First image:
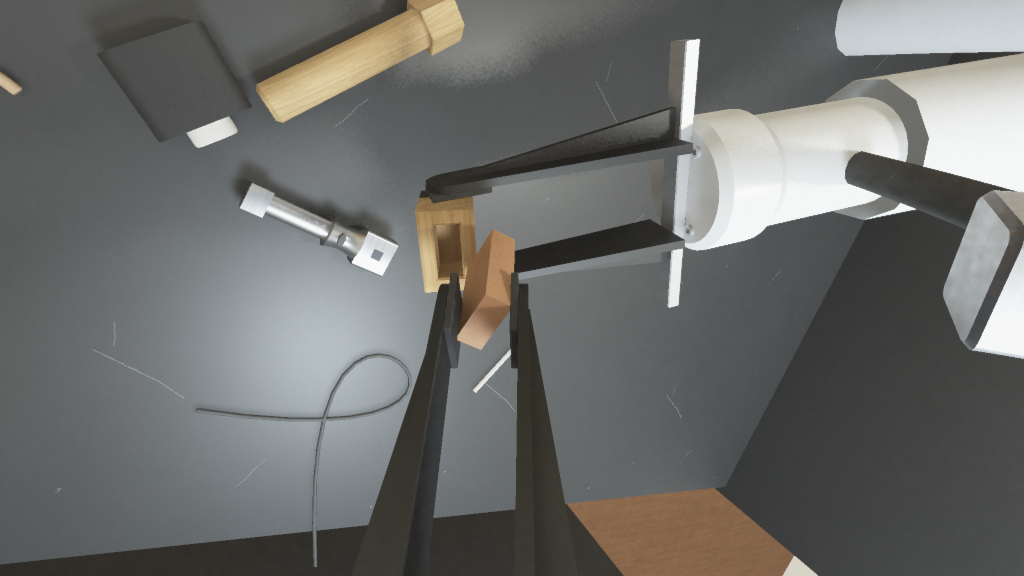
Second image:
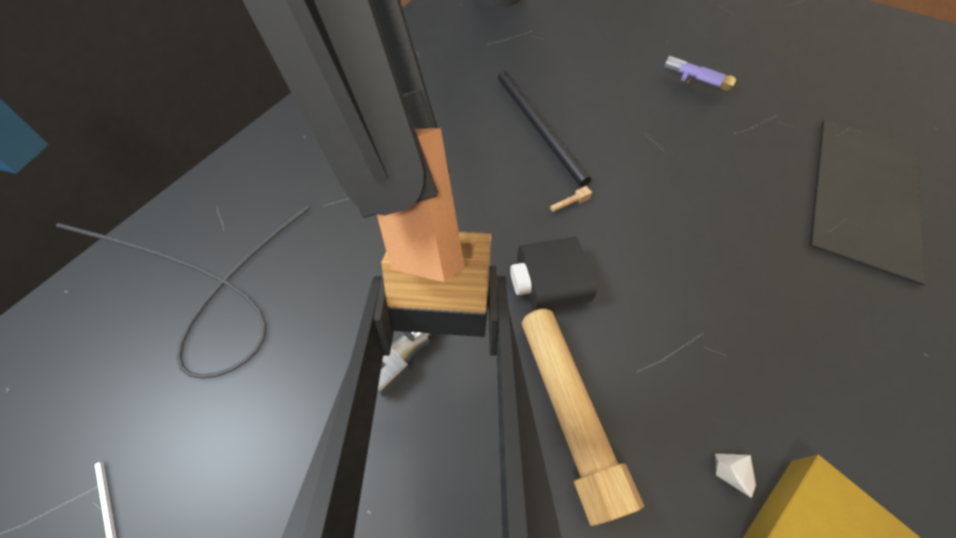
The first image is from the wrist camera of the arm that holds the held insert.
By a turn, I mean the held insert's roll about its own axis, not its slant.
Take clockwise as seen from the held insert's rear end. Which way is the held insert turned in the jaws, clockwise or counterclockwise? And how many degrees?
31° clockwise
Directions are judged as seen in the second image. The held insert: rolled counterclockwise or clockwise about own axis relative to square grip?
Clockwise
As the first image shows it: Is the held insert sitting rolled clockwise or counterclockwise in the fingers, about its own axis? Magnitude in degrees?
31° clockwise
